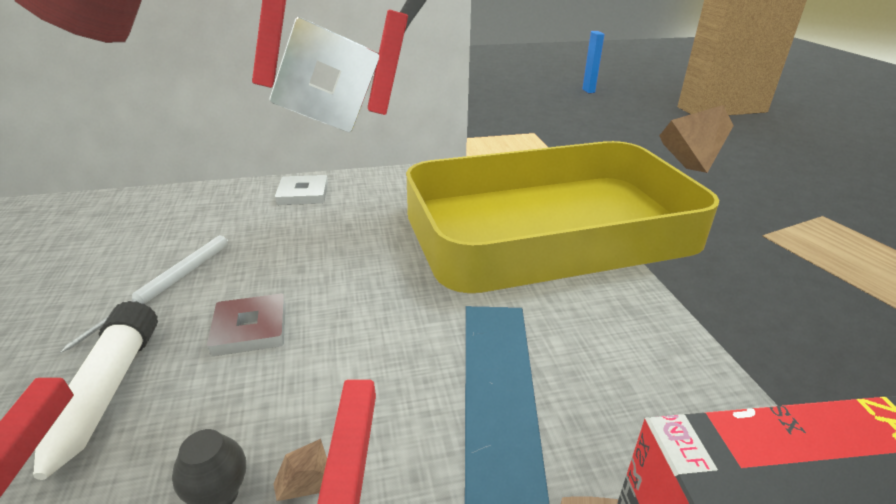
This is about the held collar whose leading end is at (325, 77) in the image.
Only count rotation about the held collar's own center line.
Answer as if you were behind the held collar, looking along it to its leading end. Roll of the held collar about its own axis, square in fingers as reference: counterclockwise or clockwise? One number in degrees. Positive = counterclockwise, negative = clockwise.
9
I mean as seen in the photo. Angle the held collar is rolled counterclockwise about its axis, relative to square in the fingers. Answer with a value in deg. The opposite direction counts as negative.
-9
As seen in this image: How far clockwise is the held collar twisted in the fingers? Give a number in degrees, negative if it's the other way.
9
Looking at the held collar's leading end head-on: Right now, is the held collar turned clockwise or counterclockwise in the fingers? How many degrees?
Clockwise, 9°
